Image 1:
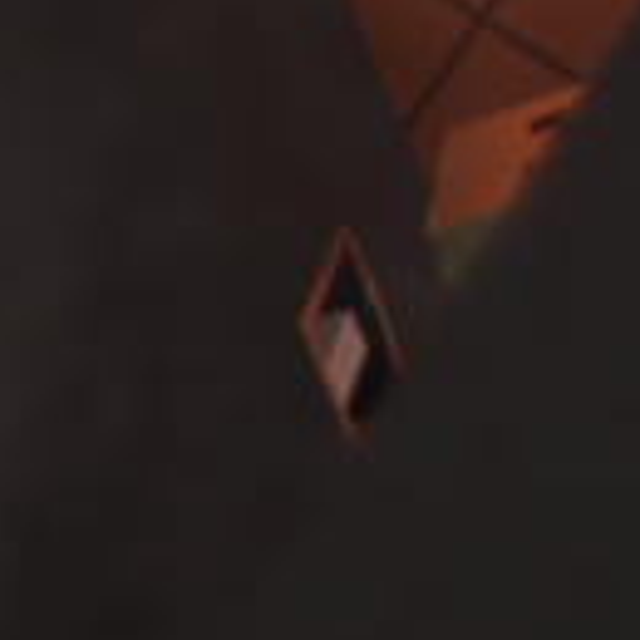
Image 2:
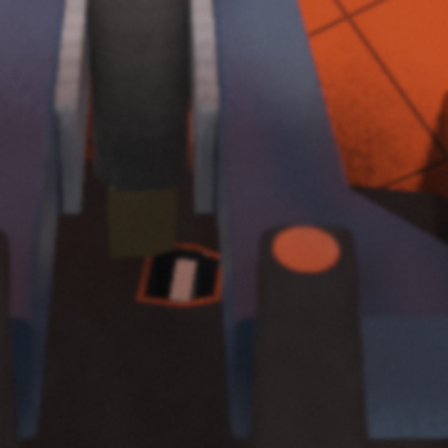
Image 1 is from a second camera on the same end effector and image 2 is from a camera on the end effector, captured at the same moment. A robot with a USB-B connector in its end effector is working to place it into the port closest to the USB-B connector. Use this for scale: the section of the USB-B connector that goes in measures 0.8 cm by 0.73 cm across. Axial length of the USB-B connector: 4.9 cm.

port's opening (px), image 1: (360, 357)
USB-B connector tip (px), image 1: (462, 246)
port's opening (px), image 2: (183, 274)
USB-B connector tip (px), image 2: (142, 233)
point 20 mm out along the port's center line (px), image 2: (184, 138)
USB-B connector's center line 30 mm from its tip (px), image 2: (139, 13)
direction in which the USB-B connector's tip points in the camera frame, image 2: [0.01, 0.88, 0.48]
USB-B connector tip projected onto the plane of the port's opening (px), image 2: (143, 282)
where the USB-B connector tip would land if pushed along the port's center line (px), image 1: (316, 295)
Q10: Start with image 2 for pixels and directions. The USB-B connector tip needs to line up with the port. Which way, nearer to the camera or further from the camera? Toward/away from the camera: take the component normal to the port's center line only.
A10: further
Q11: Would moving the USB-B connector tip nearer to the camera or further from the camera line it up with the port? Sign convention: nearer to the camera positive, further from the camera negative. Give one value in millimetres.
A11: -1
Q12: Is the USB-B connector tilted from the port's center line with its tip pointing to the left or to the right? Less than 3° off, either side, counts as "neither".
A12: neither
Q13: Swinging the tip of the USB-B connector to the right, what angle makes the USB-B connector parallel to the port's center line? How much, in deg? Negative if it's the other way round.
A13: 0
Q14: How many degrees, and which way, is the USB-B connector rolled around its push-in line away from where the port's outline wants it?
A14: 9° counterclockwise.
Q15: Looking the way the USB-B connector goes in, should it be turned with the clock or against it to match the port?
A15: With it
